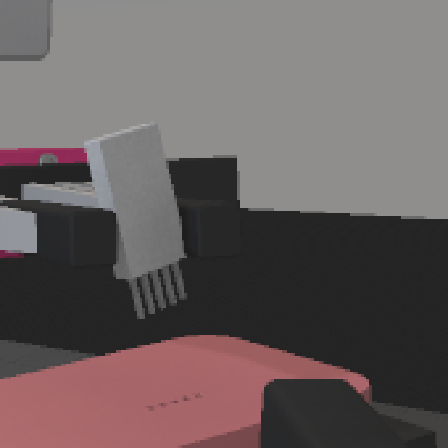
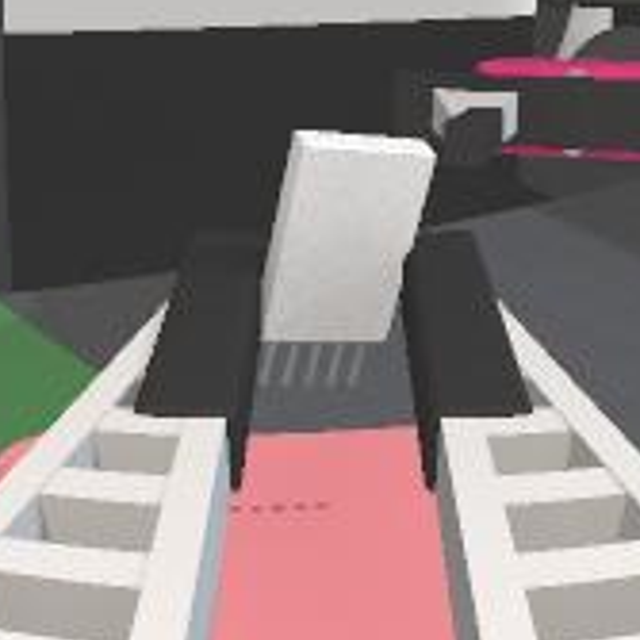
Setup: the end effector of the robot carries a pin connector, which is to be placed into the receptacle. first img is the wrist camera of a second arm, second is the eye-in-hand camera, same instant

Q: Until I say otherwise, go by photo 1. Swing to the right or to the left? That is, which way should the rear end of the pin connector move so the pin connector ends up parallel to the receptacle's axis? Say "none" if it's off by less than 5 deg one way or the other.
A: Right
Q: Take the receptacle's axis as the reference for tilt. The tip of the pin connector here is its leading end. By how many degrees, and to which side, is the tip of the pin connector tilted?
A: 10° to the right
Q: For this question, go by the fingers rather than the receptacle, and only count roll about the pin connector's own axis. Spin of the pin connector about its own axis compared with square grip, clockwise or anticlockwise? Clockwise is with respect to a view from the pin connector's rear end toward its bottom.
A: Anticlockwise
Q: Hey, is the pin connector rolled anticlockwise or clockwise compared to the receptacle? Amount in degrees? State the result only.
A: 7 deg anticlockwise
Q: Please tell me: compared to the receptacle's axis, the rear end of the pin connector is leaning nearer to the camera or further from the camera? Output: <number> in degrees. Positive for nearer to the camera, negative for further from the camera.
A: 0
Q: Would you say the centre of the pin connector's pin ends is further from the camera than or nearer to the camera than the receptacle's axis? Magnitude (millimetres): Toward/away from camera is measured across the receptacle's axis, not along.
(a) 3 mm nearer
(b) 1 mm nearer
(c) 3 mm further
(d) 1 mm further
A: a
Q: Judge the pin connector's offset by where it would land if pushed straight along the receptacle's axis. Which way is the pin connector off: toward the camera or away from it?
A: Toward the camera, 3 mm.
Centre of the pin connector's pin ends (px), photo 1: [162, 308]
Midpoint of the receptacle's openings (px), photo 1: [175, 401]
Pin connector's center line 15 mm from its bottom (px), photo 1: [141, 218]
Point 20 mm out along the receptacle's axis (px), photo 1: [168, 282]
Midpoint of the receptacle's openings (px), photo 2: [277, 506]
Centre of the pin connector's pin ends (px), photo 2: [307, 382]
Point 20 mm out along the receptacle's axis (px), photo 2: [283, 365]
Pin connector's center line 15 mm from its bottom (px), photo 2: [335, 269]
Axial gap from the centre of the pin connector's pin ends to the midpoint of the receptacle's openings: 16 mm
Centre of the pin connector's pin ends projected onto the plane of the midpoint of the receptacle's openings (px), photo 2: [301, 496]
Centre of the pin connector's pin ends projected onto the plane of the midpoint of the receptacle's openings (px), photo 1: [168, 408]
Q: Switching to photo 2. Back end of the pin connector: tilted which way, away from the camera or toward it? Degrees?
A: Toward the camera, 5°
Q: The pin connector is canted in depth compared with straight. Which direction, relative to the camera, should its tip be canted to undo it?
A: Toward the camera
